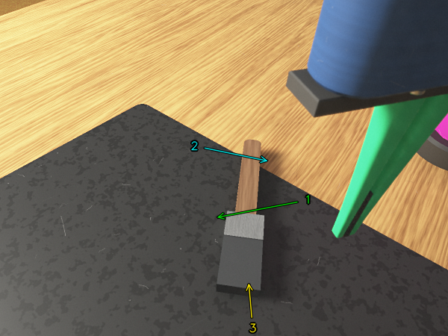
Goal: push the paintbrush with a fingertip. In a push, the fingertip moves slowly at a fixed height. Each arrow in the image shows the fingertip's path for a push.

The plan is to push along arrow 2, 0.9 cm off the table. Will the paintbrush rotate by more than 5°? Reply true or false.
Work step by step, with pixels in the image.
The push goes from (204, 147) to (266, 160).
In the image, it goes mostly right.
The center of mass is at (245, 213).
The push's line passes above the center of mass.
Pushing right, above the center of mass, turns it clockwise.
Answer: true
